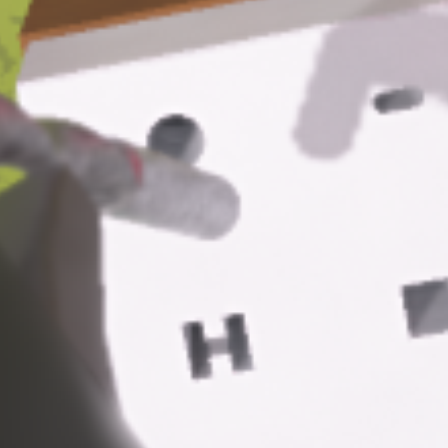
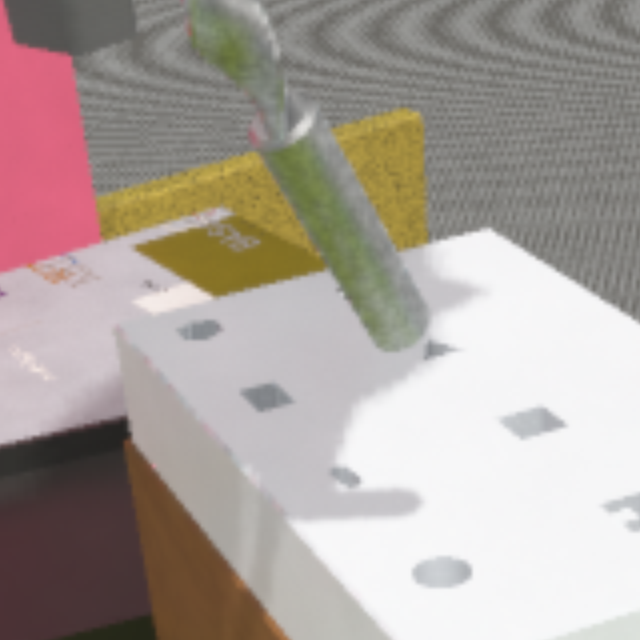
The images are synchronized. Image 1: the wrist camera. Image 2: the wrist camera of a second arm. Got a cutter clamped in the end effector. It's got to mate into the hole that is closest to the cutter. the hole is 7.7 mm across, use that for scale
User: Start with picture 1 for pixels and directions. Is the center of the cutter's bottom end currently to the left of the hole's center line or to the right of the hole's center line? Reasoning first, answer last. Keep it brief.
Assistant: Leading end at [210, 207], hole at [175, 142]
Gap along the axis ≈ 31.3 mm
Pushed straight in, it lands at [203, 123]
Its miss has a component of 29.0 px to the right
Scale that way ≈ 7.65 px/mm
Offset = 29.0 / 7.65 = 3.8 mm
Answer: right
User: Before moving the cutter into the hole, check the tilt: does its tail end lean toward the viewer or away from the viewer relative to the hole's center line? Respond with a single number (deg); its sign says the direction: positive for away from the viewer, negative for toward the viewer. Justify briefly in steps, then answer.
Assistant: Leading end at [210, 207]
50 mm back along its center line: [33, 153]
If it were straight, that would be at [229, 428]
The difference has a component of 247.9 px toward the viewer
At about 11.52 px/mm, that's 247.9 / 11.52 = 21.5 mm
Its tail end leans asin(21.5 / 50) = 25° that way, so its leading end points away from the viewer
Answer: -25
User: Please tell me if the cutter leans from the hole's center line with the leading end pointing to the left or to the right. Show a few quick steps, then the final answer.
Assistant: Leading end at [210, 207]
50 mm back along its center line: [33, 153]
If it were straight, that would be at [229, 428]
The difference has a component of 181.9 px to the left
At about 12.33 px/mm, that's 181.9 / 12.33 = 14.8 mm
Its tail end leans asin(14.8 / 50) = 17° that way, so its leading end points to the right
Answer: right
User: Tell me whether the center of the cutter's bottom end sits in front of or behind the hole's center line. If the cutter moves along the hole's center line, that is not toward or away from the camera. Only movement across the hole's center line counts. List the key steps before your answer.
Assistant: Picture 1: leading end at [210, 207], hole at [175, 142]
Picture 2: leading end at [403, 329], hole at [442, 572]
Let g be the gap along the axis, d the offset away from picture 1's camera, and s the offset to the right in picture 1
s ≈ 3.8 mm
In picture 1 it looks 7.4 mm out along the axis: 0.31 g + 0.95 d - 0.03 s = 7.4
In picture 2 it looks 28.1 mm out along the axis: 0.85 g + 0.16 d + 0.5 s = 28.1
Solving: g = 31.3 mm, d = -2.3 mm
Answer: in front
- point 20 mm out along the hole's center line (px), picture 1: [177, 195]
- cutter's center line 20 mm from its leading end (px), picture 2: [335, 212]
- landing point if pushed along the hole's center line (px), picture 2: [414, 561]
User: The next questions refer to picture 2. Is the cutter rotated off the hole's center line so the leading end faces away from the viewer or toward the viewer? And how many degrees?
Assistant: 26 deg away
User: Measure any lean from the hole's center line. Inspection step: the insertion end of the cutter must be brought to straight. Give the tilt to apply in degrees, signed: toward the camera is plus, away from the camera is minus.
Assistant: 26°
